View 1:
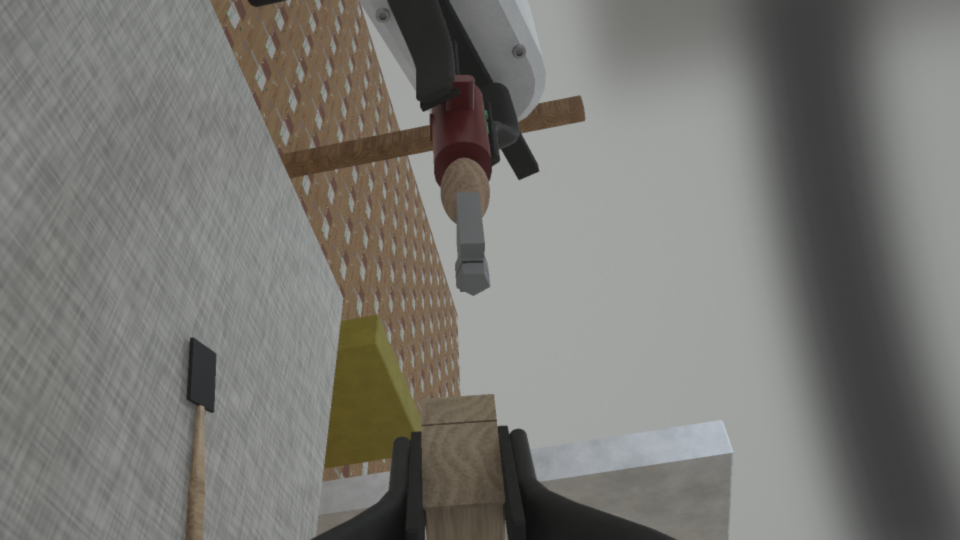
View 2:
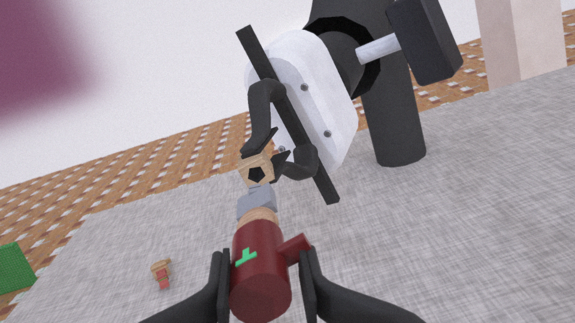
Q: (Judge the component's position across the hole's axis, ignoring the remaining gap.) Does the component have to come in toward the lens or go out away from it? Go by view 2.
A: out
